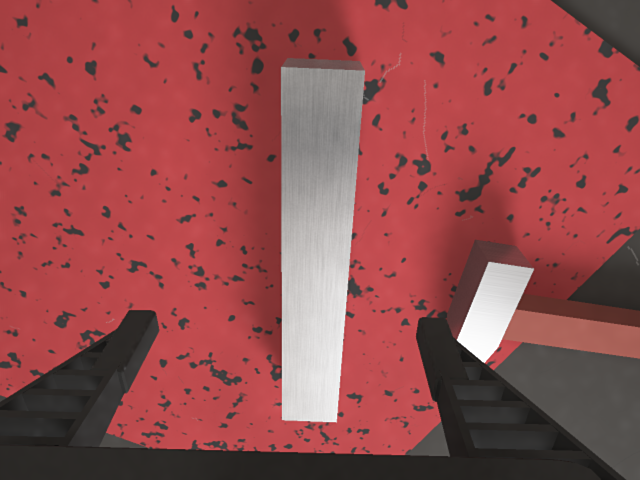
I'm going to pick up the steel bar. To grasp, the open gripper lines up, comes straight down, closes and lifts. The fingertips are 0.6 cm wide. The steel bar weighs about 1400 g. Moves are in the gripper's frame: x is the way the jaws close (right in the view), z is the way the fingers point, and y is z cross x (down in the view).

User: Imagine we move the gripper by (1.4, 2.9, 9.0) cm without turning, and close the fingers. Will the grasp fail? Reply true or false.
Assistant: false

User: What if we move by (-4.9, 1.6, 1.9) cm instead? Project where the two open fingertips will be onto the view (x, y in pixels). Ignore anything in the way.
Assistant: (50, 317) and (268, 323)

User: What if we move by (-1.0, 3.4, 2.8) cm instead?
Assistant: (170, 343) and (370, 348)
